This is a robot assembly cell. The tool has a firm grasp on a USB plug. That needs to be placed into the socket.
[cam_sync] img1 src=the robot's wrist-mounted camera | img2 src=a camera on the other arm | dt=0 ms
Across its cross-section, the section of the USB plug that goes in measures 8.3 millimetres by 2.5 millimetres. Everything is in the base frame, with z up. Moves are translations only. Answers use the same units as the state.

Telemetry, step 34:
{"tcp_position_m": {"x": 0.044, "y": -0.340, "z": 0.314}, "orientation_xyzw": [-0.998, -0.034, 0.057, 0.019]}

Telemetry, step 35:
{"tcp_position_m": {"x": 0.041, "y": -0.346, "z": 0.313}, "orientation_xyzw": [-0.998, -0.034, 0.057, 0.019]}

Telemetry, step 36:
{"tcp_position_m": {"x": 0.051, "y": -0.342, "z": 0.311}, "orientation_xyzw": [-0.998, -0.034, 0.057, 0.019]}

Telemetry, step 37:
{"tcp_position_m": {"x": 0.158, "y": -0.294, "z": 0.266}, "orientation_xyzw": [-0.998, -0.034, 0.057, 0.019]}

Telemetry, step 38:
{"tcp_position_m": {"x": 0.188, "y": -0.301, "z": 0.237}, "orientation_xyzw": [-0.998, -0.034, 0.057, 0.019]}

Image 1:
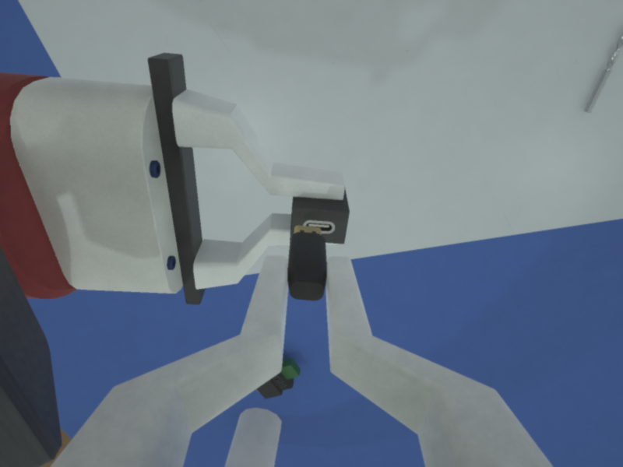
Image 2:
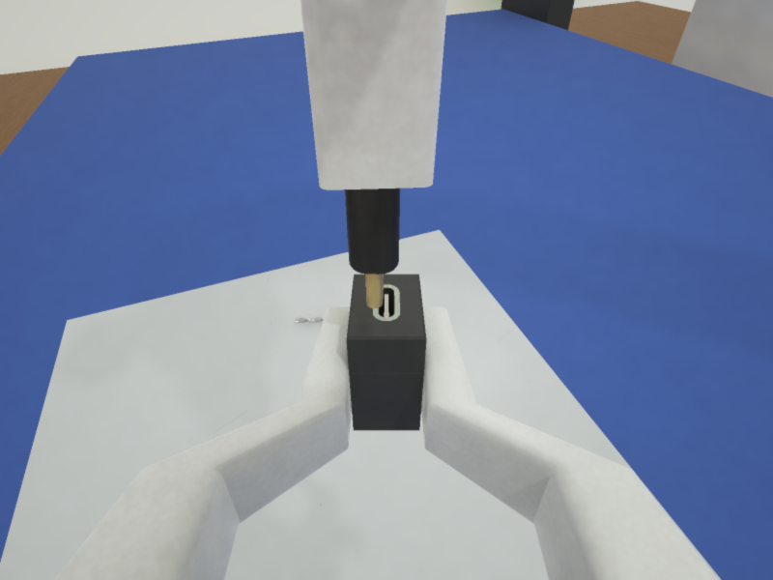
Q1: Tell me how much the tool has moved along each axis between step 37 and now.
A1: {"x": 0.030, "y": -0.007, "z": -0.029}

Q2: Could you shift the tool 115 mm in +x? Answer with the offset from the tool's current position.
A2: {"x": 0.115, "y": 0.000, "z": 0.000}
